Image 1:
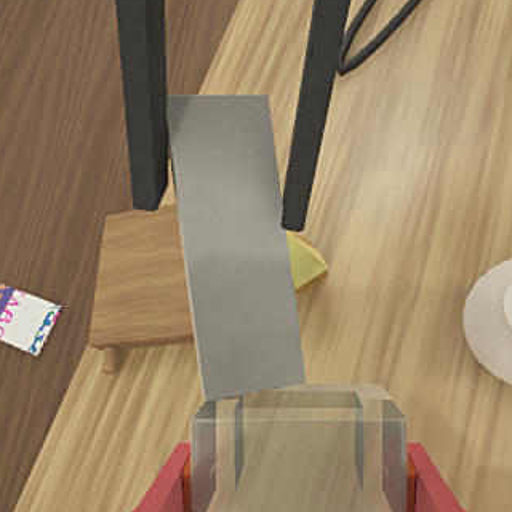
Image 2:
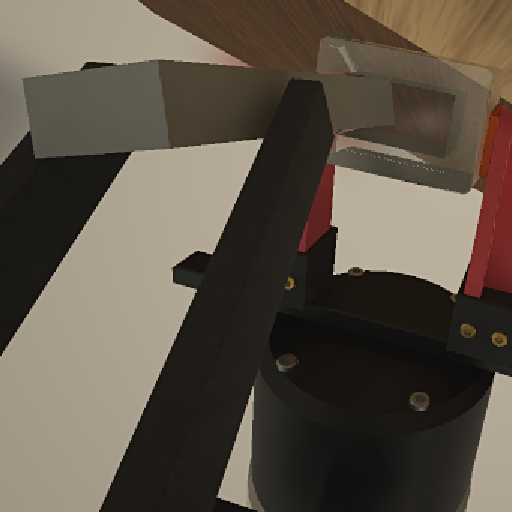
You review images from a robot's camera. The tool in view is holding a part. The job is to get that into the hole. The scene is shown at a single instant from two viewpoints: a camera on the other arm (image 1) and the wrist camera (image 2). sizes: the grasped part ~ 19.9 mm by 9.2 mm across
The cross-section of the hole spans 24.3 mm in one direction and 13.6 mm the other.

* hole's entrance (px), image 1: [299, 398]
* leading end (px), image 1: [253, 387]
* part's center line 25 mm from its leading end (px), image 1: [236, 265]
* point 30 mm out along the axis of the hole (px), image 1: [299, 250]
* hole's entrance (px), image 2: [394, 115]
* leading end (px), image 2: [350, 105]
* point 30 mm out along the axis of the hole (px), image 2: [339, 129]
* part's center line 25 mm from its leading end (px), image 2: [276, 107]
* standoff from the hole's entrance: 2.2 mm
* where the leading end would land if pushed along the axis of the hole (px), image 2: [353, 105]
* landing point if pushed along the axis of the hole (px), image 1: [253, 398]
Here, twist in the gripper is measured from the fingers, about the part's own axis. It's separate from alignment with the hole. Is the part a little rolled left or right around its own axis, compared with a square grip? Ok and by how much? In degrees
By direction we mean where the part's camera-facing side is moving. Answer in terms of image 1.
10° right
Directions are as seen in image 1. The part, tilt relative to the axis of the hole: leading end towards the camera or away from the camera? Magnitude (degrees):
2° towards
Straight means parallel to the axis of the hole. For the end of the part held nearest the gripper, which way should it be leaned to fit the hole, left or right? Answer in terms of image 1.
right
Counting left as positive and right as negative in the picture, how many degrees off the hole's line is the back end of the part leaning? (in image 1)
7°
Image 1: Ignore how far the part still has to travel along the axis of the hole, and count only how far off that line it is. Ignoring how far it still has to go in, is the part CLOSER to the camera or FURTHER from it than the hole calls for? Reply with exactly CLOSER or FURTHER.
FURTHER
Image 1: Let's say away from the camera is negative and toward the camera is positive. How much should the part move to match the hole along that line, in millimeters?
+0.7 mm
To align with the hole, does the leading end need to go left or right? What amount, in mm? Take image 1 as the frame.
9.3 mm right
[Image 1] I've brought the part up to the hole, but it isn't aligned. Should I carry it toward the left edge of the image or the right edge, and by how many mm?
The right edge, 9.3 mm
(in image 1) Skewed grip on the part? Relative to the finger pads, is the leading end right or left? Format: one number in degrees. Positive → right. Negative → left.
14
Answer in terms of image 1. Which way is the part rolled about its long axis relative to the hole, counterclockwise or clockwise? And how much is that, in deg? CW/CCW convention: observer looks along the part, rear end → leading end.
17° counterclockwise
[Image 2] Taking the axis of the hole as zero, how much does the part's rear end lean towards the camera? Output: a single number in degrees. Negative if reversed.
-6
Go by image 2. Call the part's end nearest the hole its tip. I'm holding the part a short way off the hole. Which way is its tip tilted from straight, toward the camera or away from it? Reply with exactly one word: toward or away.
toward
